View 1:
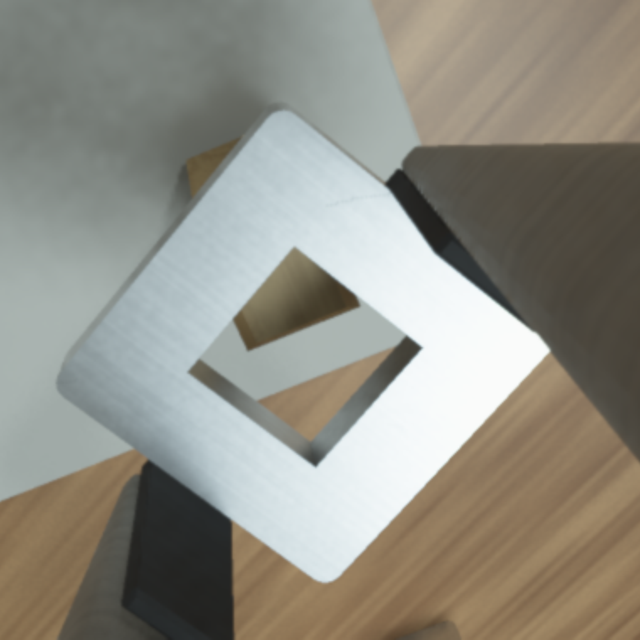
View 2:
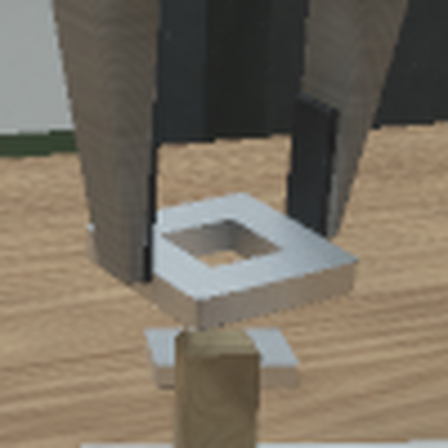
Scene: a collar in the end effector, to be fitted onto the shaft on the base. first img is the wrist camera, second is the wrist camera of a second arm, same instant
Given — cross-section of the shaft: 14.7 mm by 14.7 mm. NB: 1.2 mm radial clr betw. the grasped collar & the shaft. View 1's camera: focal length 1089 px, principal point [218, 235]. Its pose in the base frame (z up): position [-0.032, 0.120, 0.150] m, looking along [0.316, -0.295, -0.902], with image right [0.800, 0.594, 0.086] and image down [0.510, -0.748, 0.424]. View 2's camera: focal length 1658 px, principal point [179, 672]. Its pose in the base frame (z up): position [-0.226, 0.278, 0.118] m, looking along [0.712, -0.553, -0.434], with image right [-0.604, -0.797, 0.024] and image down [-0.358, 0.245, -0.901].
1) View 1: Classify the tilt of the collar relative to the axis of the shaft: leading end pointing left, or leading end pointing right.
right
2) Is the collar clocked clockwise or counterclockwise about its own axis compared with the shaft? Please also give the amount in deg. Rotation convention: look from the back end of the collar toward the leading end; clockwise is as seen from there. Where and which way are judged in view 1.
29° counterclockwise
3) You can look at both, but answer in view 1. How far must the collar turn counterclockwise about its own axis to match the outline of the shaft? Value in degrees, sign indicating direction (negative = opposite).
-29
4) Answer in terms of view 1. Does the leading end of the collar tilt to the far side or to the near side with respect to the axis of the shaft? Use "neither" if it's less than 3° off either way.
far side
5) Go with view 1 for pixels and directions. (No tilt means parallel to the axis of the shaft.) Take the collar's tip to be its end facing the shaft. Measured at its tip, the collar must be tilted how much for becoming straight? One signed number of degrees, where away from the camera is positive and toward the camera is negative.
-11°
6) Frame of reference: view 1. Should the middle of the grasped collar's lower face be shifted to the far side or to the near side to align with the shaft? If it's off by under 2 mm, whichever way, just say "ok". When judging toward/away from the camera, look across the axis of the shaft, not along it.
ok
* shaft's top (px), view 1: [284, 286]
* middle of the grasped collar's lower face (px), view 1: [300, 338]
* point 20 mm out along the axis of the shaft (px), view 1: [312, 380]
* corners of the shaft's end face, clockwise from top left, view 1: [220, 265], [313, 227], [346, 307], [256, 343]
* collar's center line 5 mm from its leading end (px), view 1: [304, 355]
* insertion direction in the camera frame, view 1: [-0.09, -0.42, 0.90]
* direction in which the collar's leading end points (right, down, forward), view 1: [0.00, -0.25, 0.97]
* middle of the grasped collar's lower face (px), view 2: [219, 274]
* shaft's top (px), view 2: [217, 336]
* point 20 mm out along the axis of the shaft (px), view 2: [221, 229]
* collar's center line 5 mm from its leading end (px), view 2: [221, 249]
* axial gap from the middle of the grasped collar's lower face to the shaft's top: 11.6 mm
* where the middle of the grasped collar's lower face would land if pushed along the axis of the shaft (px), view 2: [217, 336]
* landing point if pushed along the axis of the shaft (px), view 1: [285, 287]
